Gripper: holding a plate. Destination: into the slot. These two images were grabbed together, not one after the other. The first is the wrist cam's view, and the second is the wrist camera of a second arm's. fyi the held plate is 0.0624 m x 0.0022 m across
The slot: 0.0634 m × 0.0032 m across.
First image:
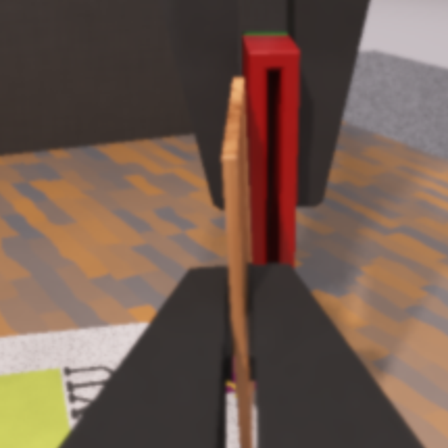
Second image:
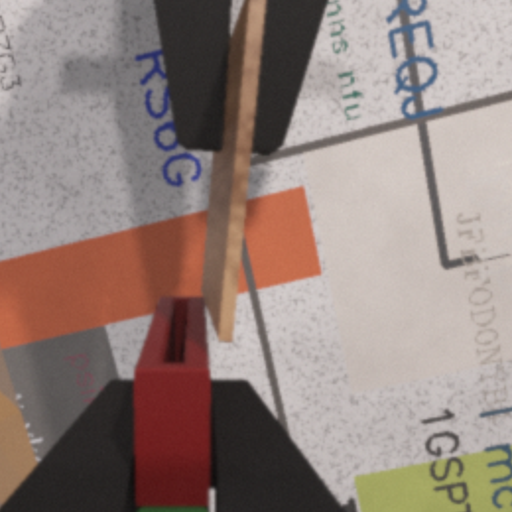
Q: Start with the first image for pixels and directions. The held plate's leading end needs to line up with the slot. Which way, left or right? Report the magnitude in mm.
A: right, 7 mm
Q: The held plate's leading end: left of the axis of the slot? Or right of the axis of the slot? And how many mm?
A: left, 7 mm
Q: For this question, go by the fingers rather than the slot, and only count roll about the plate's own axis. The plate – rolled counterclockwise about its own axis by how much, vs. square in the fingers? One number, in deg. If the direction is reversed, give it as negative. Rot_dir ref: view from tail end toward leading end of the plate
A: 0
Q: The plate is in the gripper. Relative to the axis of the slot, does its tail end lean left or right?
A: left
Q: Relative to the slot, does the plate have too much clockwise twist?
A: No.
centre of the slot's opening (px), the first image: (273, 206)
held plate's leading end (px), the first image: (245, 212)
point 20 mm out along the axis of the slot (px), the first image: (282, 241)
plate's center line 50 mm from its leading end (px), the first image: (238, 330)
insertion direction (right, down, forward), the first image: [-0.10, -0.41, 0.91]
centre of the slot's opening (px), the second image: (178, 323)
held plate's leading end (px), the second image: (213, 311)
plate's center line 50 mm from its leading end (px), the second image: (238, 34)
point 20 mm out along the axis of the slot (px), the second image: (177, 217)
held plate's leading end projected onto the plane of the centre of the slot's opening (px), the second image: (213, 323)
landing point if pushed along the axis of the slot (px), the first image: (244, 209)
